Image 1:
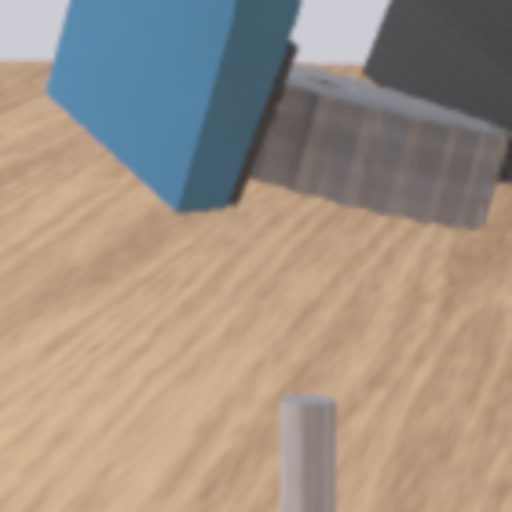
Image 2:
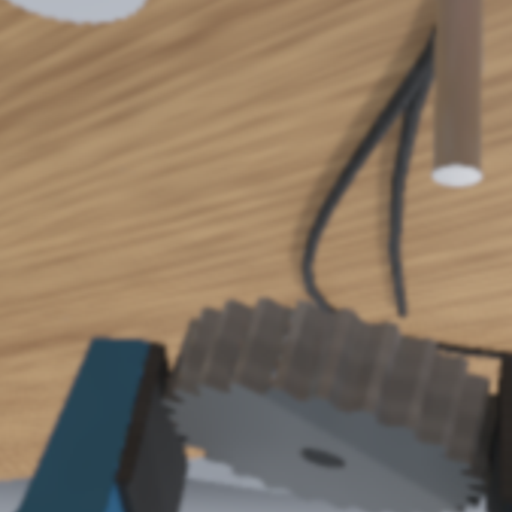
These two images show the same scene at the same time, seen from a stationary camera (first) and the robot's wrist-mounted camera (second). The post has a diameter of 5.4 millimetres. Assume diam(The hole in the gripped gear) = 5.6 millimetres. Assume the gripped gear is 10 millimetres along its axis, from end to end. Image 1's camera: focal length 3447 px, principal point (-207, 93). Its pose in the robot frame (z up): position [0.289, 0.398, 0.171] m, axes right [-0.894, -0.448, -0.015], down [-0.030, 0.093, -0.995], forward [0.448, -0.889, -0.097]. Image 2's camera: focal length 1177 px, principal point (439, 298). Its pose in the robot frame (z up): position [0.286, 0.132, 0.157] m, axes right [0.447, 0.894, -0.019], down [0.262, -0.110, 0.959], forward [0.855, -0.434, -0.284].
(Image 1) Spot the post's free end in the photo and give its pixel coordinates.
(307, 399)

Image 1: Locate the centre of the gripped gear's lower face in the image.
(304, 177)

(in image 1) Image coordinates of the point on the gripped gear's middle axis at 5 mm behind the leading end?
(318, 130)

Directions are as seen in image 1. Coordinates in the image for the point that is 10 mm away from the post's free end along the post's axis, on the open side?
(307, 298)

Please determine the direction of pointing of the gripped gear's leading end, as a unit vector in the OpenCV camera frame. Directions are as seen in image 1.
[-0.26, 0.96, 0.11]

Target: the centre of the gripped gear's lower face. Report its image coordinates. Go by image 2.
(345, 377)

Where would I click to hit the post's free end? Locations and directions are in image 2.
(456, 176)

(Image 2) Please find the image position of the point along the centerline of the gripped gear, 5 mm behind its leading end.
(333, 418)

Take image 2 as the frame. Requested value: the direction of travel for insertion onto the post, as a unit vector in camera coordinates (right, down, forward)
[0.02, -0.96, 0.28]

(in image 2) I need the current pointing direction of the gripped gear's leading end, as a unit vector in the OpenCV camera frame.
[0.23, -0.87, 0.44]

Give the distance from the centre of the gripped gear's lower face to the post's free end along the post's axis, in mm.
19.7 mm

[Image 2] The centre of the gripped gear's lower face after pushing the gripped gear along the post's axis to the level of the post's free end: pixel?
(352, 215)

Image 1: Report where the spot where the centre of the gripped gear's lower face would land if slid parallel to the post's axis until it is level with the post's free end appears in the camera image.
(304, 367)

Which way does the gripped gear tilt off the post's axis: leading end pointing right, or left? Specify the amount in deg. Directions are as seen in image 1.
left, 16°

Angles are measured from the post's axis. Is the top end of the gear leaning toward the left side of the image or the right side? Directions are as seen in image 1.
Right side

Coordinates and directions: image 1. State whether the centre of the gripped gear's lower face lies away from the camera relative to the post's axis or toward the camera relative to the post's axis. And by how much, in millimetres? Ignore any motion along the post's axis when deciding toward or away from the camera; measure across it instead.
away, 17.6 mm

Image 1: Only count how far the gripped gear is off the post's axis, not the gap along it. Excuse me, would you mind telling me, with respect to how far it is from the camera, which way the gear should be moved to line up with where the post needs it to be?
Nearer the camera

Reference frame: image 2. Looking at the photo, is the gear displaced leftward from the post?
Yes

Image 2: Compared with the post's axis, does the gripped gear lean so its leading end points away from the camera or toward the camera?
away

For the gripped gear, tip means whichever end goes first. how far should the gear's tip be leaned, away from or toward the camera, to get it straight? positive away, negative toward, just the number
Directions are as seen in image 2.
-10°
